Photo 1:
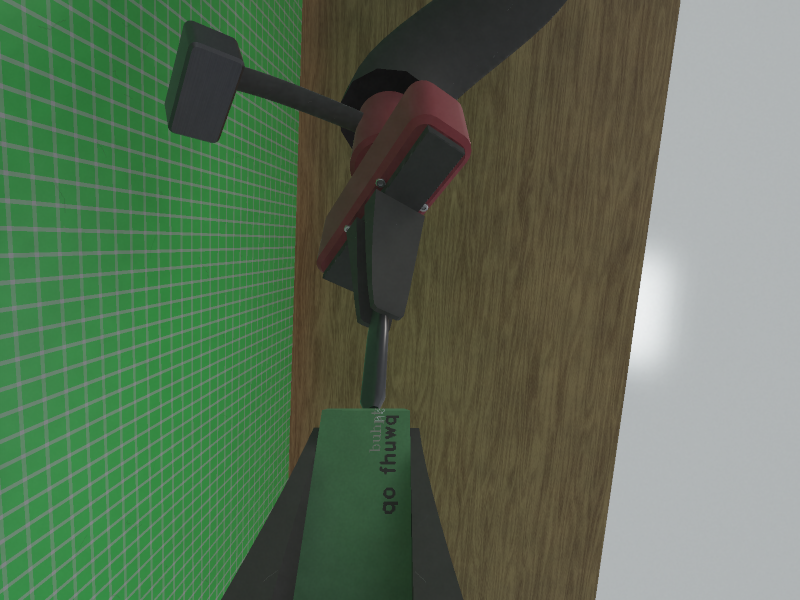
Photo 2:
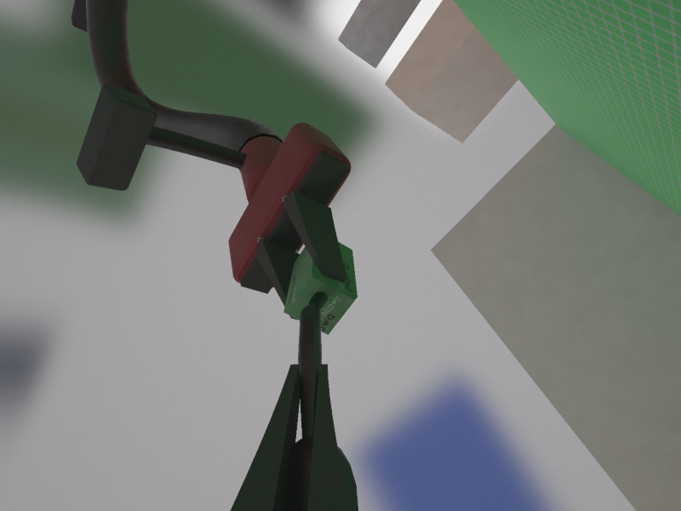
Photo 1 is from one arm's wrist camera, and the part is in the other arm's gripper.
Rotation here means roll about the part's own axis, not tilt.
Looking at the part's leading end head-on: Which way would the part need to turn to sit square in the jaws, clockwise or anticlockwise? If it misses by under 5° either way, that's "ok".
Anticlockwise

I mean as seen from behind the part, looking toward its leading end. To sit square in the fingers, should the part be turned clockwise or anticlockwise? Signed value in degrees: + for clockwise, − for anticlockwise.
13

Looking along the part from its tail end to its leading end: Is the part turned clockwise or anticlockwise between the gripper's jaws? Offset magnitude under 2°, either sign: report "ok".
Anticlockwise

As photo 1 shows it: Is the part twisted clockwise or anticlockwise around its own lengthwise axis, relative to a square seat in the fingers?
Clockwise
